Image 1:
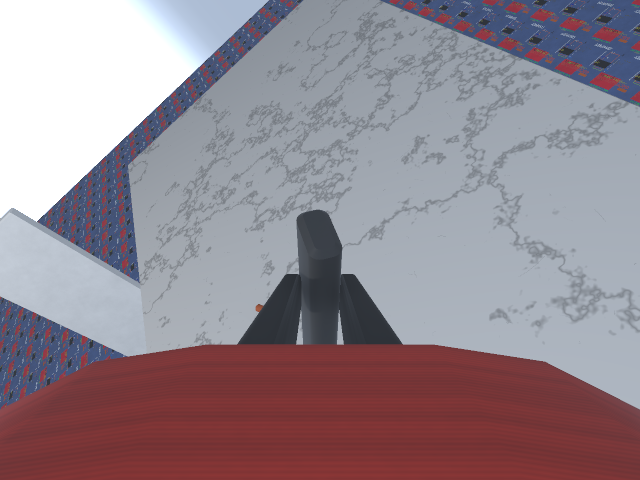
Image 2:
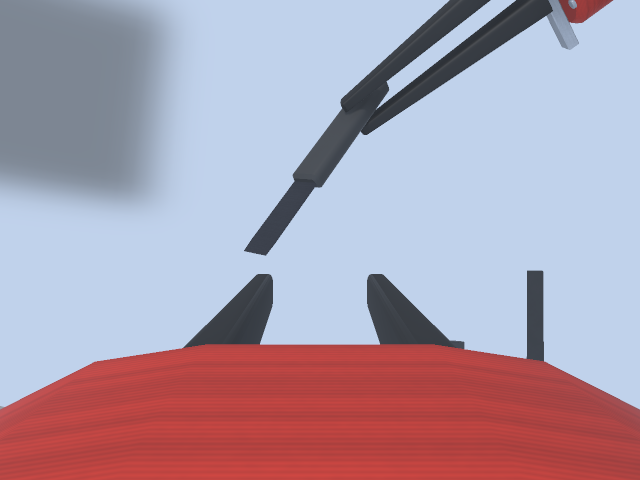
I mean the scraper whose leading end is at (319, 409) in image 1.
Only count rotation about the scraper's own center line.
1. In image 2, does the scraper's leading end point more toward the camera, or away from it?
toward

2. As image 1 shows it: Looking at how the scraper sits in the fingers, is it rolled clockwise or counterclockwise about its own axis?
counterclockwise

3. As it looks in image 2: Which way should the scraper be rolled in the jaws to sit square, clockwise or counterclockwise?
counterclockwise
